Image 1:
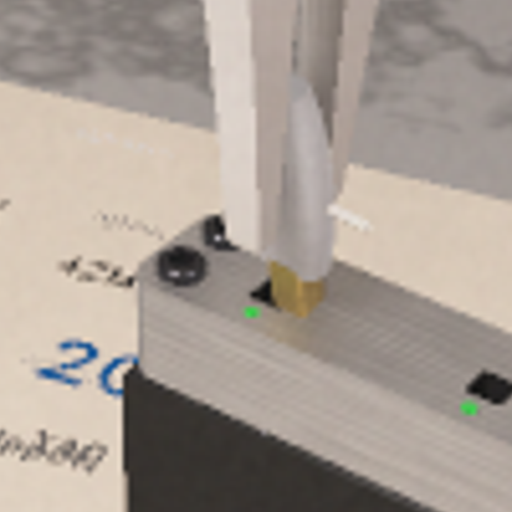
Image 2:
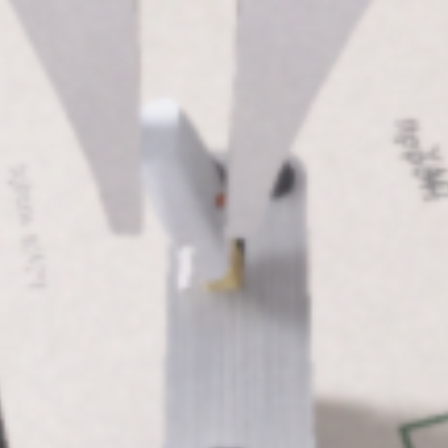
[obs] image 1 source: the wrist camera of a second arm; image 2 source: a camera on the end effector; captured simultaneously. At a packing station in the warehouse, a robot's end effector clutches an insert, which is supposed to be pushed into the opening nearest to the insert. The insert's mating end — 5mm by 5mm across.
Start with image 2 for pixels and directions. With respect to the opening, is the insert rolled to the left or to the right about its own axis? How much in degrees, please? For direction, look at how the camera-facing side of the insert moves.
Hard to tell from this view: probably between 21 degrees left and 11 degrees right. I'd look again from closer, or from another side.
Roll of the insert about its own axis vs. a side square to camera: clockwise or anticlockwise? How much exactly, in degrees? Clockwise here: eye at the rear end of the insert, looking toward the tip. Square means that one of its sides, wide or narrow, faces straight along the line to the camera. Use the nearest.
Unclear from this view: somewhere between 42 degrees clockwise and 10 degrees clockwise. I'd look again from closer, or from another side.
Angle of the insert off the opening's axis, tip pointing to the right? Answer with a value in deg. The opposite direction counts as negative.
12
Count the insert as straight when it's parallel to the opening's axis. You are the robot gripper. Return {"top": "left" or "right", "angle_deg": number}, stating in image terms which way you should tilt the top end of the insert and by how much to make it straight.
{"top": "right", "angle_deg": 12}
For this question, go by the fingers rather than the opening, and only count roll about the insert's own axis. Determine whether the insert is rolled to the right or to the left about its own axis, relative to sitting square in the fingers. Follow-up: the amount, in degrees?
Unclear from this view: somewhere between 25 degrees left and 7 degrees right. A closer look or another angle would help.
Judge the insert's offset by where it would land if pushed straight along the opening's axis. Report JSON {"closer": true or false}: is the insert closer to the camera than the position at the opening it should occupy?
{"closer": true}
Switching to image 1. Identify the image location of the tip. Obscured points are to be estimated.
[299, 301]
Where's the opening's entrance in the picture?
[275, 294]
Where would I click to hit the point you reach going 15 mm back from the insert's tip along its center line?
[289, 214]
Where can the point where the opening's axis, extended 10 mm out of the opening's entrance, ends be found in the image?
[277, 228]
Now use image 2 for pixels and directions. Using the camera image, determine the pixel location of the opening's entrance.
[226, 254]
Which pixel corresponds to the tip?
[225, 275]
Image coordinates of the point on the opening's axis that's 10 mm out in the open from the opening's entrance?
[225, 217]
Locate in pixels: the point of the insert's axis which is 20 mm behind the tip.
[190, 200]
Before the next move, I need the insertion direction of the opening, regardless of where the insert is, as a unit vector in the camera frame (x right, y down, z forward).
[0.03, 0.49, 0.87]
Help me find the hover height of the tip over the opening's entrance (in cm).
0.07
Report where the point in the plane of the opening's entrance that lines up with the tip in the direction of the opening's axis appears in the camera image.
[225, 278]
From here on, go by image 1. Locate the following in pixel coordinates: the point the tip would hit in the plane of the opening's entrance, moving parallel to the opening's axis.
[299, 305]
